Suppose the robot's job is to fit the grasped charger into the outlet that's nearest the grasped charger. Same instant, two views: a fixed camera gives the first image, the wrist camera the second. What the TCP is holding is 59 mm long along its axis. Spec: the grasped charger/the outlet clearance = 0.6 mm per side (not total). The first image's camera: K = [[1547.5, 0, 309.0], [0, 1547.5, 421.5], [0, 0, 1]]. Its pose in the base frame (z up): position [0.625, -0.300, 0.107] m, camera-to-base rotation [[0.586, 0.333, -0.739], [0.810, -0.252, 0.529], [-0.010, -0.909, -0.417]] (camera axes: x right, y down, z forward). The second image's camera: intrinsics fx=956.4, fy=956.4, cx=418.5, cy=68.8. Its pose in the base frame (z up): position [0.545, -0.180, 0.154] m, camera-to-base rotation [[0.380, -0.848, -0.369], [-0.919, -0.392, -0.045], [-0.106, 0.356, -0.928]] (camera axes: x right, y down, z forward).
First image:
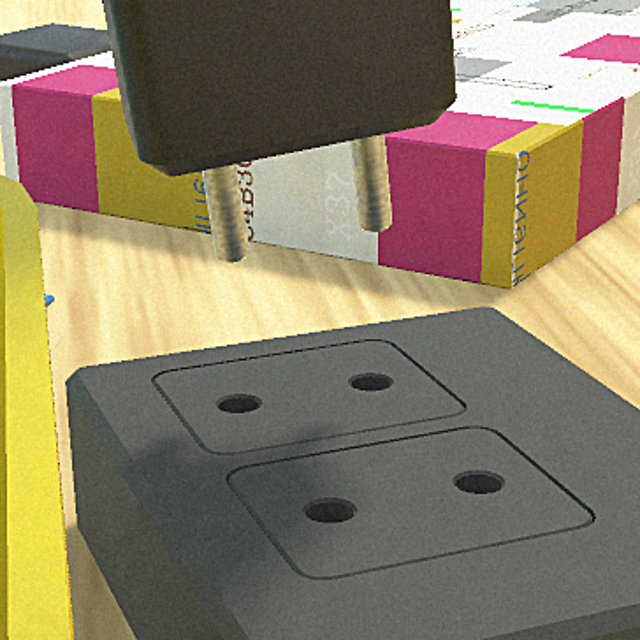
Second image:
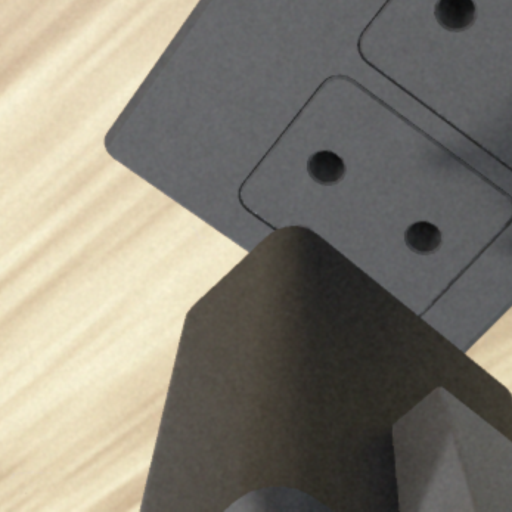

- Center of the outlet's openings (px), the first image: (305, 392)
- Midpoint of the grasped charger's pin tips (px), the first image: (305, 241)
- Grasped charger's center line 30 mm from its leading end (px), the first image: (276, 15)
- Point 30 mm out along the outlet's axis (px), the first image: (303, 174)
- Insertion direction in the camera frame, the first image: [0.01, 0.91, 0.42]
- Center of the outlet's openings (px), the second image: (375, 203)
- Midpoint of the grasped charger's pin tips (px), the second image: (351, 278)
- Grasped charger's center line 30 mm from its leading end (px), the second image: (357, 437)
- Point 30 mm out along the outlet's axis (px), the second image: (340, 318)
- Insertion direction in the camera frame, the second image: [0.11, -0.36, 0.93]
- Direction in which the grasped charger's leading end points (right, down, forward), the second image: [-0.09, -0.36, 0.93]
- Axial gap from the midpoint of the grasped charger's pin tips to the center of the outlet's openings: 21.2 mm
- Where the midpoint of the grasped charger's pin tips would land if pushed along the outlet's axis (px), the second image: (375, 202)
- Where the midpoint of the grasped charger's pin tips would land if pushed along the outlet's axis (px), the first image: (306, 392)
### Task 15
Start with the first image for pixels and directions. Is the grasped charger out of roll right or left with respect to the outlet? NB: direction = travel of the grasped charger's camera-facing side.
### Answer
Left
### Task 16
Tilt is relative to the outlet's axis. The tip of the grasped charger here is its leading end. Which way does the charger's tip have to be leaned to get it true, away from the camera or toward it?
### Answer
Toward
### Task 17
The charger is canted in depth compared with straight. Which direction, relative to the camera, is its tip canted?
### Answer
Away from the camera
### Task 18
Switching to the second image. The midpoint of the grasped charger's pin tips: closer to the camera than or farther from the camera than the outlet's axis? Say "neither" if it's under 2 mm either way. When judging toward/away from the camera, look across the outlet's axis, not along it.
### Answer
neither
